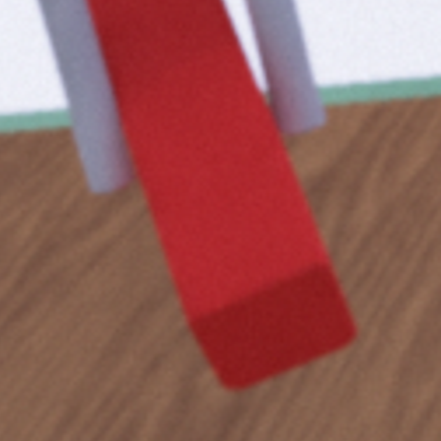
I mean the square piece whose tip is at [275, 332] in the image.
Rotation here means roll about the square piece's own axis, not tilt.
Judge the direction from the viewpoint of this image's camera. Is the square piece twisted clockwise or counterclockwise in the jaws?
counterclockwise
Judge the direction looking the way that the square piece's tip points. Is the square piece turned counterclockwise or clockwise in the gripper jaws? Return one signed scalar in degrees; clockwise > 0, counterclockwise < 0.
9.5
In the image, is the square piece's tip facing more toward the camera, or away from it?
toward
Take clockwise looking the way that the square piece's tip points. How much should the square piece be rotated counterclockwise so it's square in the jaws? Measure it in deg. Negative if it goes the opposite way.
9.5
